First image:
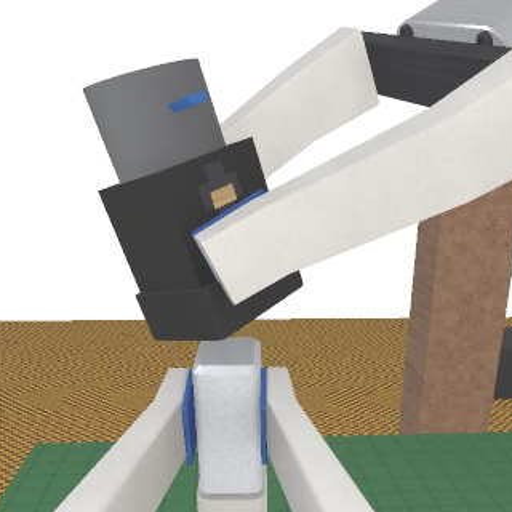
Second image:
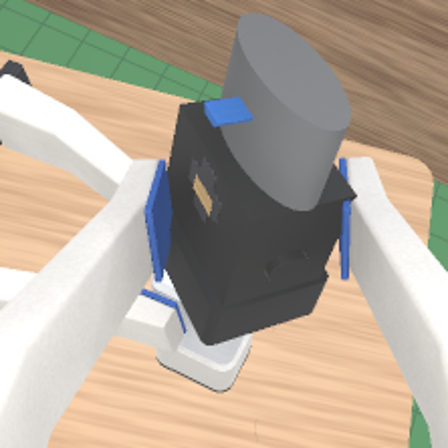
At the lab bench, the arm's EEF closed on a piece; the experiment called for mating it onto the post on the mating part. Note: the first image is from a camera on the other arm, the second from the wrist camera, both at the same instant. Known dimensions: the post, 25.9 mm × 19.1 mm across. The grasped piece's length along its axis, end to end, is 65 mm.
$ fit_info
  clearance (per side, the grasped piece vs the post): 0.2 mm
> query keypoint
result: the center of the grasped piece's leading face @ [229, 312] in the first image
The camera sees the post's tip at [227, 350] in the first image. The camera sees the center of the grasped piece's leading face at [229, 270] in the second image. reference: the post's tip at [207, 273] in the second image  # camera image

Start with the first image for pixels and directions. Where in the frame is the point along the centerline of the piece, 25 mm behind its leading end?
[199, 229]
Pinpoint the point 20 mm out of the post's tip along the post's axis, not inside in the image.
[225, 283]
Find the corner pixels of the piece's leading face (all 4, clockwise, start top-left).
[150, 340], [234, 289], [306, 283], [223, 341]
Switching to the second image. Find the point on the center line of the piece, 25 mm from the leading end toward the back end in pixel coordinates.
[249, 204]
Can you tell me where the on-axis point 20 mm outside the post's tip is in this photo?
[208, 241]
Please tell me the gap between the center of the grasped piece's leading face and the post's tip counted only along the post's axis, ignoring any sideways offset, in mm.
9.6 mm
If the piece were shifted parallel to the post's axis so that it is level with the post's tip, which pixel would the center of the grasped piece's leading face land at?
[227, 284]
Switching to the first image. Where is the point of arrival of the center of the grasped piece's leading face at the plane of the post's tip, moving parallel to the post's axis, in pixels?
[230, 342]
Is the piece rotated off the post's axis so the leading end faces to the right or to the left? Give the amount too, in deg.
Right, 17°
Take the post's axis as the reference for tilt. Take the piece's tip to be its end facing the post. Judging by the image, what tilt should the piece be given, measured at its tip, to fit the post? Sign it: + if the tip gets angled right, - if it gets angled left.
-17°
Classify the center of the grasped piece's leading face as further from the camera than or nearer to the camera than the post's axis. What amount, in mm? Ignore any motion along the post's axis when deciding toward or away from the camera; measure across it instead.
Further, 6.3 mm
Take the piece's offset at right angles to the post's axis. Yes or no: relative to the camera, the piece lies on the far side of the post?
Yes
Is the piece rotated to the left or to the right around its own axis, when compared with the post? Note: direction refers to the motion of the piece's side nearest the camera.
Left
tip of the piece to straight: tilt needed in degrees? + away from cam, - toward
+2°
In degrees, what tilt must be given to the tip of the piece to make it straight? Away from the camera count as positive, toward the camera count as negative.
+2°
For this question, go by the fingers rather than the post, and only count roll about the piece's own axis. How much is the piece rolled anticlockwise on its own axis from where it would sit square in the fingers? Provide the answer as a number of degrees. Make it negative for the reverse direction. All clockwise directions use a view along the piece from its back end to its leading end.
29
